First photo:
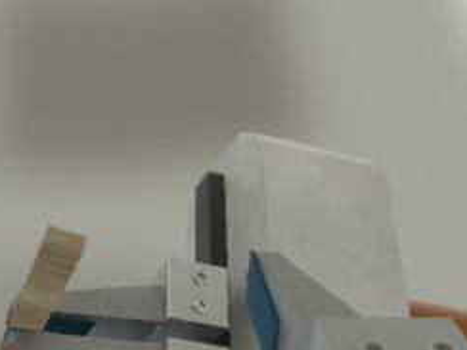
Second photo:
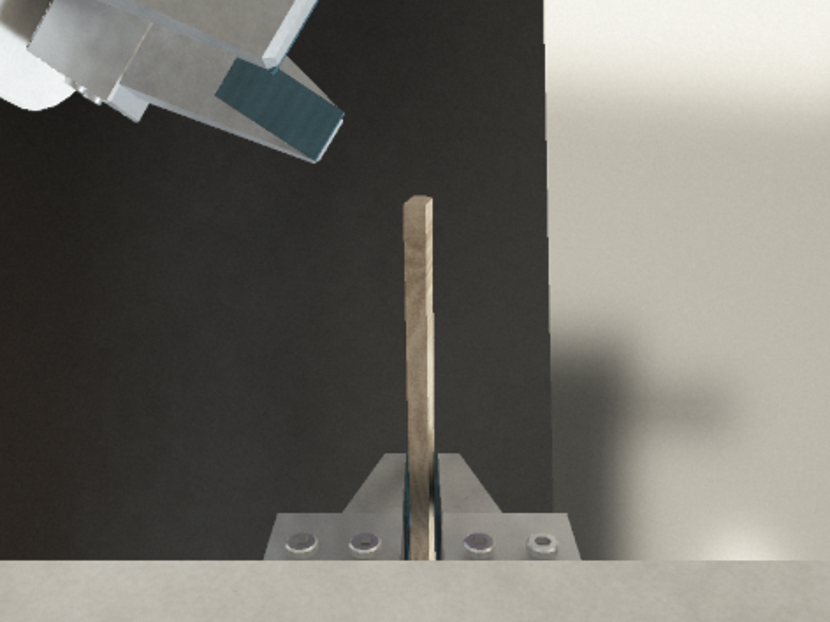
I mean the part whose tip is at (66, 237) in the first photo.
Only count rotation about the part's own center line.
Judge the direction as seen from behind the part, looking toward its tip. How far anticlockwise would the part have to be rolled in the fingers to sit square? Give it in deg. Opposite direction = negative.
-7.8

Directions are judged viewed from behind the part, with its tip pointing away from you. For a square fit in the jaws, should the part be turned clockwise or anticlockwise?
clockwise

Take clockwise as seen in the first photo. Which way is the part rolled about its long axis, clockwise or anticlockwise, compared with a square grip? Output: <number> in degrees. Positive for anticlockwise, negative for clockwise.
-7.8
